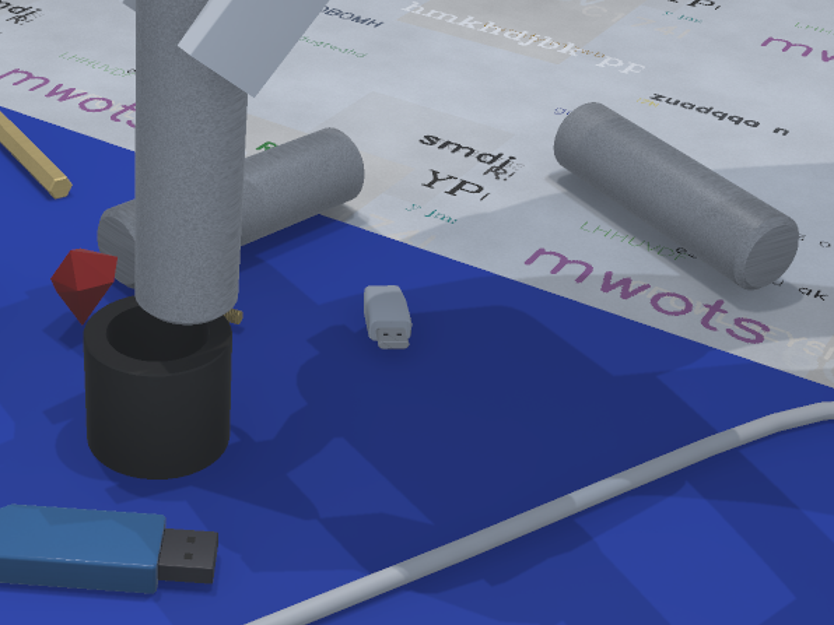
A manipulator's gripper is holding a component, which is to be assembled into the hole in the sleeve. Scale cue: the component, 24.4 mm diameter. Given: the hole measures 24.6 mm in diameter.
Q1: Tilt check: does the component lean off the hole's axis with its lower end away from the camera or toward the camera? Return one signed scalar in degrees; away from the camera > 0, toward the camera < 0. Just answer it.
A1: 2

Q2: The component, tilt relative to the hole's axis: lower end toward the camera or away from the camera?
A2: away

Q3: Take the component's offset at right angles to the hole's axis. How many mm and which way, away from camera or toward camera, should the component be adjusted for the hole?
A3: 3 mm toward the camera.

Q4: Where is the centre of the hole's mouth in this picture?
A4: (157, 331)

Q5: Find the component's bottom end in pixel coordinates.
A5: (186, 300)

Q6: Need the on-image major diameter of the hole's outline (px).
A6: 104 px

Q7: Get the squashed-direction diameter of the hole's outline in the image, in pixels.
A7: 58 px

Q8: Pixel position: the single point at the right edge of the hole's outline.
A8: (209, 331)

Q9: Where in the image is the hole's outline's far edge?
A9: (158, 303)

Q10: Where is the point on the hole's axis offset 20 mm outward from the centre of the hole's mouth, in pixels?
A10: (157, 259)

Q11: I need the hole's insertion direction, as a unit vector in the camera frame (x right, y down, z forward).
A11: [-0.03, 0.86, 0.51]

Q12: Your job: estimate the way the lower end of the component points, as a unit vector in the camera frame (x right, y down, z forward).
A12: [-0.05, 0.85, 0.53]

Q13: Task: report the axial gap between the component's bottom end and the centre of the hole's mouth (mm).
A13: 7 mm

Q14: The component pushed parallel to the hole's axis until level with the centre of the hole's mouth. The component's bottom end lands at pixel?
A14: (186, 324)

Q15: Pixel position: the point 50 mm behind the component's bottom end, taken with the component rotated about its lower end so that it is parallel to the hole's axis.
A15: (187, 108)
